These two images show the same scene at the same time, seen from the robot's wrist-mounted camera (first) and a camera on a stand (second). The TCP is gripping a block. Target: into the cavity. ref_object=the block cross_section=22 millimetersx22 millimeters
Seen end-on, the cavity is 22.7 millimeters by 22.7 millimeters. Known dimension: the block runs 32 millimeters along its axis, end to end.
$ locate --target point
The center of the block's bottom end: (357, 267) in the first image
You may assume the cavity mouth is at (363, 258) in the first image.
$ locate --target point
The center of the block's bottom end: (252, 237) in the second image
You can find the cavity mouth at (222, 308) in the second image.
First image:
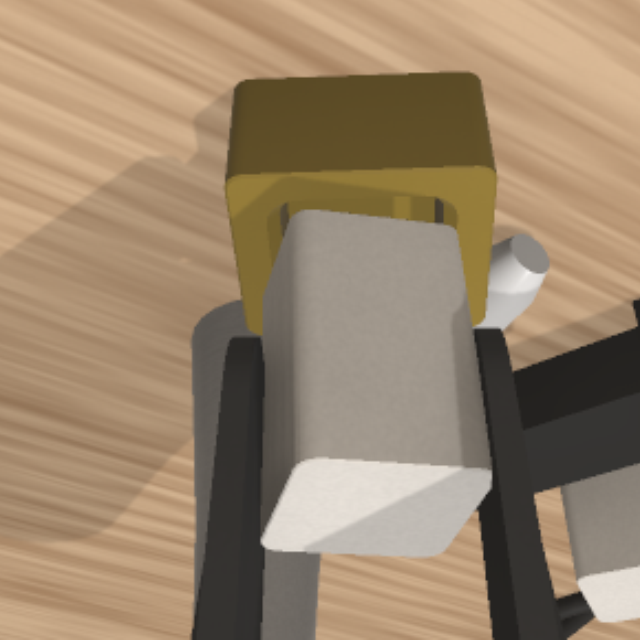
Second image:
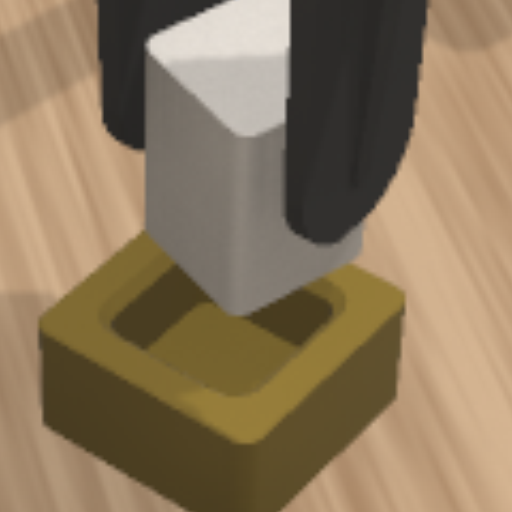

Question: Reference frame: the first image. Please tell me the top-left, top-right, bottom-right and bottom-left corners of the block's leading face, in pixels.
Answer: (294, 205), (462, 225), (413, 321), (258, 306)
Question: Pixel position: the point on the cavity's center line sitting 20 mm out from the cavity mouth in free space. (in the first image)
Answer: (368, 388)
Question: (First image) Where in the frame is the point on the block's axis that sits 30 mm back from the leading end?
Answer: (374, 496)
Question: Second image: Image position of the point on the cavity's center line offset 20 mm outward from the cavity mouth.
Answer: (225, 194)
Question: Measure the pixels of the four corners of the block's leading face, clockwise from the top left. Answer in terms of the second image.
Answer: (136, 223), (269, 157), (369, 252), (234, 322)
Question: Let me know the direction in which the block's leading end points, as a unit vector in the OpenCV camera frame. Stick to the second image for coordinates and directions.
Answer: [0.03, 0.67, 0.74]
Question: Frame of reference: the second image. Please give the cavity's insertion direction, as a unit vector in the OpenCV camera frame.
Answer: [0.03, 0.70, 0.71]
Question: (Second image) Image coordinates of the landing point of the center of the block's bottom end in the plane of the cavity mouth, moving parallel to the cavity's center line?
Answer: (250, 275)
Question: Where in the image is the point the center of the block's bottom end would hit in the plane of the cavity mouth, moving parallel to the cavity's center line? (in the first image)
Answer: (356, 226)
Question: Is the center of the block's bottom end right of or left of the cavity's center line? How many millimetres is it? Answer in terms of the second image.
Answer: Right, 3.6 mm
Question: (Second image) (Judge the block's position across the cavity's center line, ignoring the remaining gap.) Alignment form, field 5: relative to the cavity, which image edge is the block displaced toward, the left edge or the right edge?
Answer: Right edge
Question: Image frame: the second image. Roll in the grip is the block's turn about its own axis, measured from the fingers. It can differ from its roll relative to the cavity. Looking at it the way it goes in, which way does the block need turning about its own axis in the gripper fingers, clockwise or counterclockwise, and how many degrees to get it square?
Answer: 16° counterclockwise
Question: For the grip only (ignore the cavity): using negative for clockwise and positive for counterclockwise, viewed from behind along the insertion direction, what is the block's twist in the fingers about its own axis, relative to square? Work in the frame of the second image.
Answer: -16°
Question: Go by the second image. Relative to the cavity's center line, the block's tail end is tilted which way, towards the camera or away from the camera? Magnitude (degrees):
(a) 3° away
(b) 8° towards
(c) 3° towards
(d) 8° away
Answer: c
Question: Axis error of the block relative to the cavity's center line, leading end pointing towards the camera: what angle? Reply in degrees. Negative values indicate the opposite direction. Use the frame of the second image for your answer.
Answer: -3
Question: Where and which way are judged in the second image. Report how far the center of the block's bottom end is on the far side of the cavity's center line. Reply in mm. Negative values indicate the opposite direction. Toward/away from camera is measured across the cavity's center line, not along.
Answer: +6.4
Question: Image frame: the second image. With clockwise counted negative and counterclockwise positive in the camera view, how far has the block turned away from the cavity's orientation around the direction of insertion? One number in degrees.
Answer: -16°
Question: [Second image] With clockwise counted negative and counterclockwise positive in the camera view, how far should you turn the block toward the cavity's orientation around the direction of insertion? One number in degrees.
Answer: +16°
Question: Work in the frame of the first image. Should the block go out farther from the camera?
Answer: Yes
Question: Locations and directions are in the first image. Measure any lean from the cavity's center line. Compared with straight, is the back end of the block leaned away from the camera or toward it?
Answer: Away from the camera
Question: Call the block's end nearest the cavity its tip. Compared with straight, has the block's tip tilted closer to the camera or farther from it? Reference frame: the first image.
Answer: Closer to the camera.
